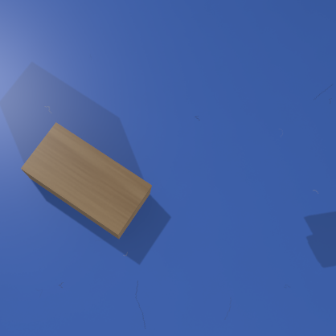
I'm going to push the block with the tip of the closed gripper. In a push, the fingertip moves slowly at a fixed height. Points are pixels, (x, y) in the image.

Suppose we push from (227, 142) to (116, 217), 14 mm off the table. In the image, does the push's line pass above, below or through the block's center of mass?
Below it

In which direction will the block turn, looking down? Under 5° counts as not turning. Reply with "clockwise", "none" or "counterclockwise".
clockwise
